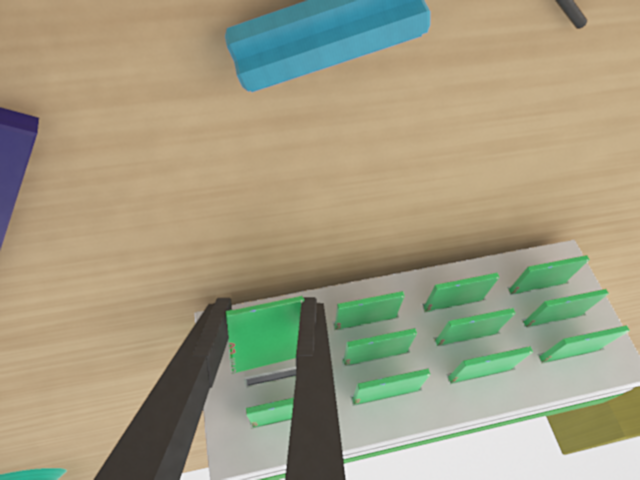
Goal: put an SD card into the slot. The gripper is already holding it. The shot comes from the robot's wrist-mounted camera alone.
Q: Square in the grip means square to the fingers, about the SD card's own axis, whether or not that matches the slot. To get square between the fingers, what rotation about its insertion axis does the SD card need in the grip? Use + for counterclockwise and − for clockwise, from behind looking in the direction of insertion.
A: -19°
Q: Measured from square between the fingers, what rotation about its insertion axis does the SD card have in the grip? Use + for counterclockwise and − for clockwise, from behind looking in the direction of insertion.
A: 19°
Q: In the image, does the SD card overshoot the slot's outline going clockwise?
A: No.
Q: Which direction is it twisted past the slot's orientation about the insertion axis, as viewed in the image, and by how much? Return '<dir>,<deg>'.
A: counterclockwise,6
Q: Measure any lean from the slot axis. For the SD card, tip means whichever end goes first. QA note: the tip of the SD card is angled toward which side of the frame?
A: Left
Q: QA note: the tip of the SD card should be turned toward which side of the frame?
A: Right
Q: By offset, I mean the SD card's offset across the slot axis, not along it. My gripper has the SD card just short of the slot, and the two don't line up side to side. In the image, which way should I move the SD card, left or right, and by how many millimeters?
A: Right, 4.0 mm
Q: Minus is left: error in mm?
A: -4.0 mm
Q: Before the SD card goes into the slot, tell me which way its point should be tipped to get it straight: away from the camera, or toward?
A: Away
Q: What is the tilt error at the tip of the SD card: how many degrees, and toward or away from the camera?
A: 15° toward the camera
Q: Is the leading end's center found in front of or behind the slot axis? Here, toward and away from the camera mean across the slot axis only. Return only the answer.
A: Behind
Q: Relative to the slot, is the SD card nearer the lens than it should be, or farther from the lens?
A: Farther
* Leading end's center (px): (265, 363)
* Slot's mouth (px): (279, 375)
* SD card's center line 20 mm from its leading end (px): (265, 329)
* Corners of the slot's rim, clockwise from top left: (245, 378), (312, 364), (313, 371), (246, 386)
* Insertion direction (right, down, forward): [-0.02, 0.51, 0.86]
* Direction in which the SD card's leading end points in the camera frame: [-0.08, 0.73, 0.68]
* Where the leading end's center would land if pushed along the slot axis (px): (266, 369)
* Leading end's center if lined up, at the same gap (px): (278, 369)
